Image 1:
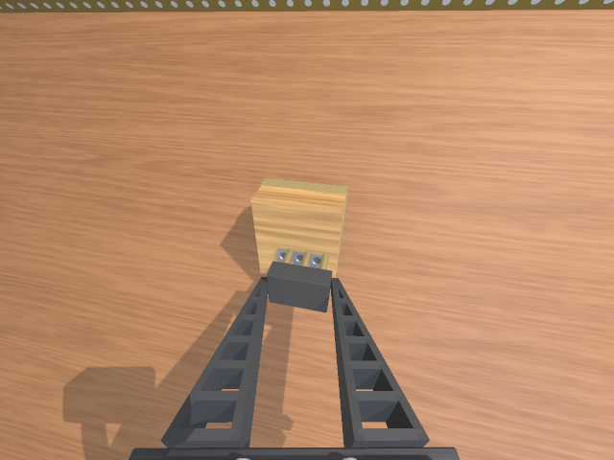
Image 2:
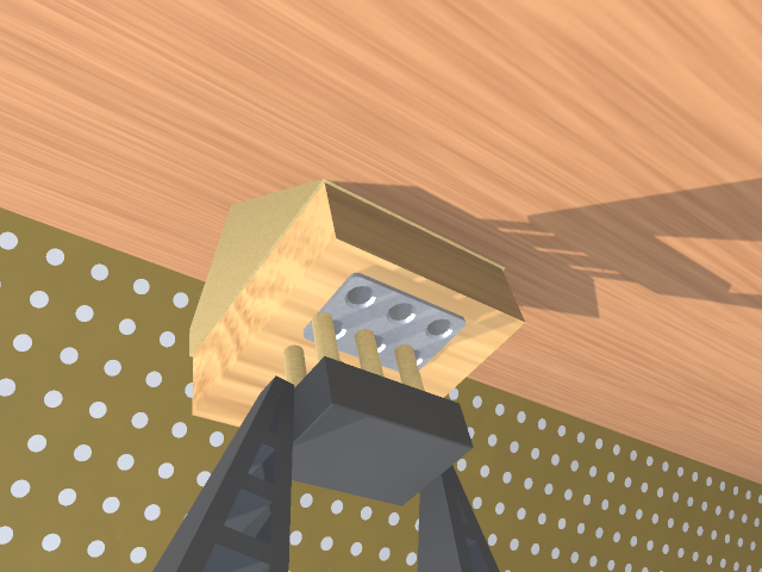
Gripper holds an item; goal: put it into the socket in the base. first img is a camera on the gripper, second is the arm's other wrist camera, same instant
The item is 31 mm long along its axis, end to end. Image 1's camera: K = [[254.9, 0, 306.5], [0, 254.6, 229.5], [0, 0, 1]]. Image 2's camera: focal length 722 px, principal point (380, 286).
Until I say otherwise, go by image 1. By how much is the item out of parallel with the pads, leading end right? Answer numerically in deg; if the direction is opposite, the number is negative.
+12

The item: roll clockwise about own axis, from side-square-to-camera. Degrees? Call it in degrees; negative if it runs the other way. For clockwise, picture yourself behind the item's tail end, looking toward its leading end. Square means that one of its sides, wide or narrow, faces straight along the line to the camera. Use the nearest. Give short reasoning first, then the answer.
Across its leading end, its midline runs from (288, 257) to (327, 263)
Square to the camera, that would run from (288, 254) to (326, 265)
So it's rolled about 10° counterclockwise
Answer: -10

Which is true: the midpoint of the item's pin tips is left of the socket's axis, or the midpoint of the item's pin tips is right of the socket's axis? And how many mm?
4.0 mm right

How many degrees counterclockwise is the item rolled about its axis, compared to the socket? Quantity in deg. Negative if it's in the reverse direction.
-1

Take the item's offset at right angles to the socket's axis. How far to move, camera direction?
9.0 mm away from the camera.

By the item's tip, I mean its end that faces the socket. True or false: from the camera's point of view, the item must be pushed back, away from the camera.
True
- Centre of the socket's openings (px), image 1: (300, 264)
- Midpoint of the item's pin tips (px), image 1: (307, 260)
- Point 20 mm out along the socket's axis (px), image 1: (293, 285)
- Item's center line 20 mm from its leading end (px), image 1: (301, 281)
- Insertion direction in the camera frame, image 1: [0.20, -0.58, 0.79]
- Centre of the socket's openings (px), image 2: (386, 329)
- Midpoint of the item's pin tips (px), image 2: (349, 351)
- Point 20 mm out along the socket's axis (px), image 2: (402, 395)
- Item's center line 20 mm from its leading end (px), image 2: (362, 419)
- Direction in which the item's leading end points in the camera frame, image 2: [-0.18, -0.68, 0.71]
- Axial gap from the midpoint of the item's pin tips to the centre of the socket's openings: 2.6 mm
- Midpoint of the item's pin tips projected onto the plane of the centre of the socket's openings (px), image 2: (348, 343)
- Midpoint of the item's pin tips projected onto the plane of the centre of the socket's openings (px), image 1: (308, 257)

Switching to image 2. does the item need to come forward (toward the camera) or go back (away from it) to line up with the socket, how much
forward, 1.7 mm

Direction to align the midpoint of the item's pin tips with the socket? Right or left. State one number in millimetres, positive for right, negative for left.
+9.7

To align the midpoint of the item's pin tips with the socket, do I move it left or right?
Right
